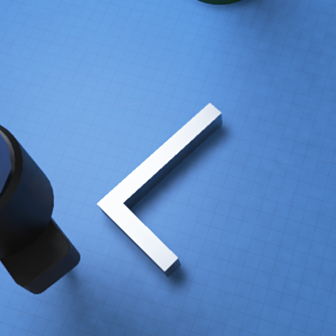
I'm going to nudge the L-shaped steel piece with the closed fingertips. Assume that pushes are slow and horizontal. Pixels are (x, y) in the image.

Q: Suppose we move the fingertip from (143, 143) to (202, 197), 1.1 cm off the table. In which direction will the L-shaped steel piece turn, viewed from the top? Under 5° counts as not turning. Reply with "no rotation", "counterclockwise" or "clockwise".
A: clockwise
